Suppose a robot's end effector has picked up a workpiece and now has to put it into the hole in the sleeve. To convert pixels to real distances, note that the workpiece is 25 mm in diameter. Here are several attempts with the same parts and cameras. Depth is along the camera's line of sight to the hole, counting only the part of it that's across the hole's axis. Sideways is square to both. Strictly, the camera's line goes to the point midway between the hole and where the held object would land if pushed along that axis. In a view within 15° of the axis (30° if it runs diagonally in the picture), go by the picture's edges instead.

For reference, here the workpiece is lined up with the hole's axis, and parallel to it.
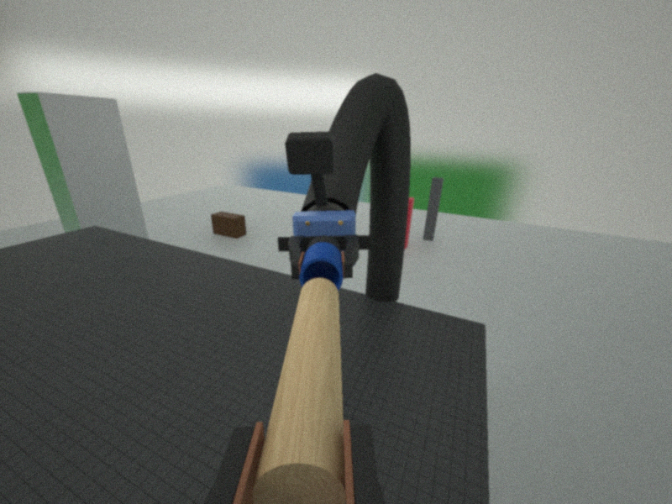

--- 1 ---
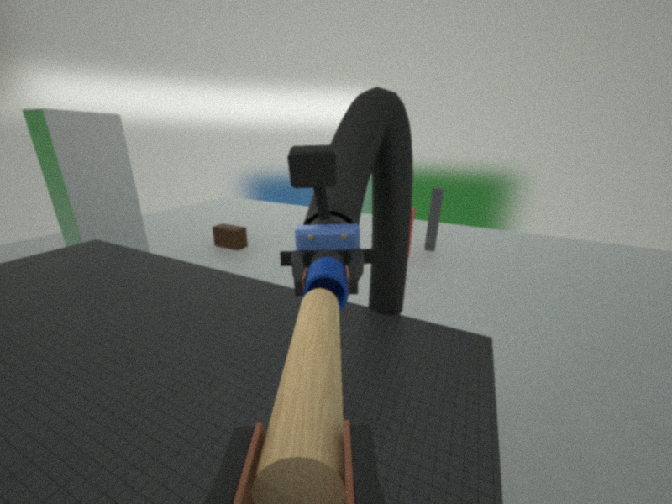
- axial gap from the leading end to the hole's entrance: 18 mm

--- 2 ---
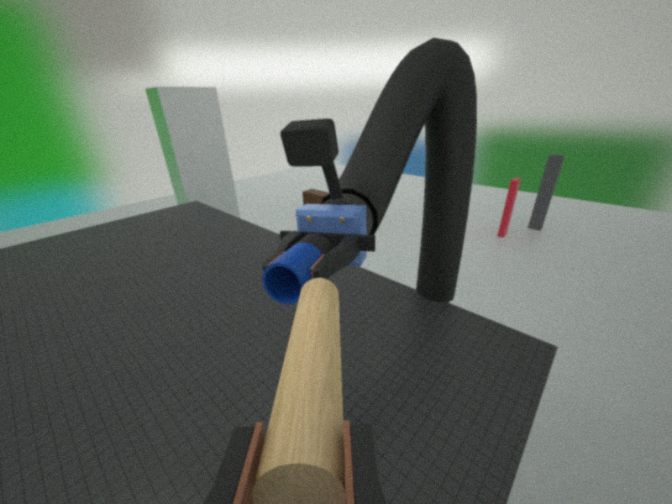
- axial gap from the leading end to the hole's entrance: 7 mm

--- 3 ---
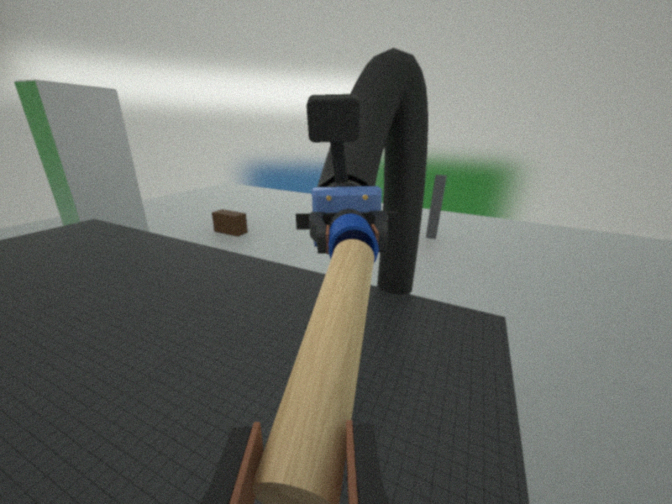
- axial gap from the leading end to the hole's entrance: 13 mm

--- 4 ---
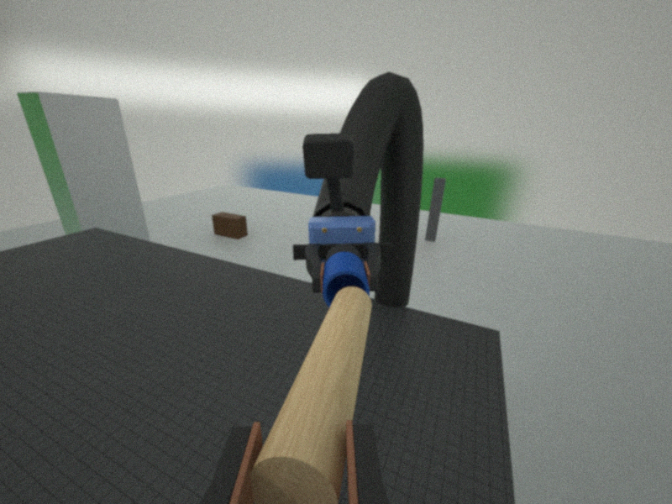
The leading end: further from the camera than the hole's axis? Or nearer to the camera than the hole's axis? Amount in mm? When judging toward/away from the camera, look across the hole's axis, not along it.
3 mm further
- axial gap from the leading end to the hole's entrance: 12 mm

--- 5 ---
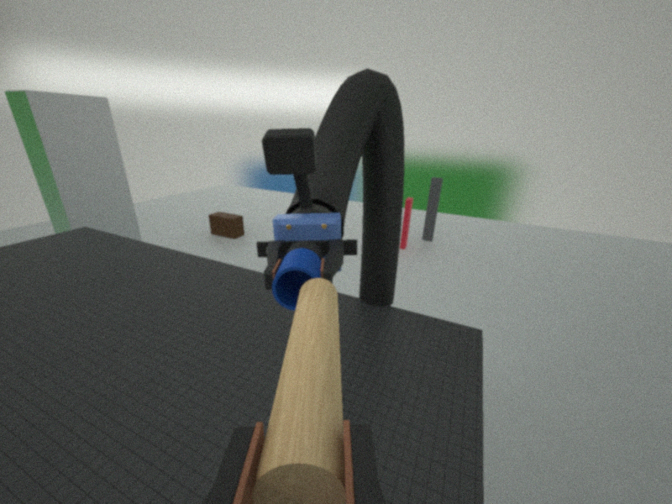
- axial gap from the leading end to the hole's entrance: 7 mm

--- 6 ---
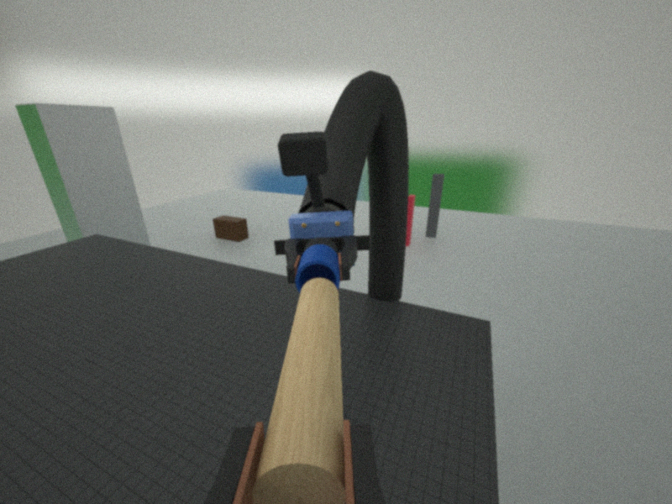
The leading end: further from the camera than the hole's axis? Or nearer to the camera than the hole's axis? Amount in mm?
1 mm nearer
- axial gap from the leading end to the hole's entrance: 23 mm

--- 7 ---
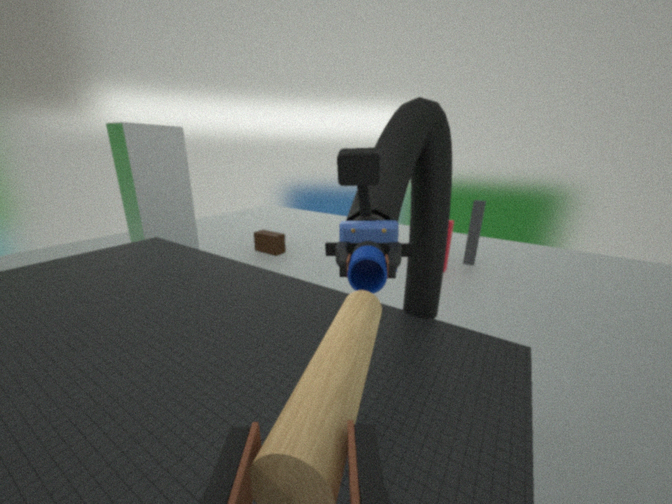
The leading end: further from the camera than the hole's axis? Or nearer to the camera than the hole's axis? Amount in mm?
5 mm further
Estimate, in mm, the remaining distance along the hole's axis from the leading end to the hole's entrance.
Can't tell exactly at this size: about 32 to 57 mm. A closer look would help.
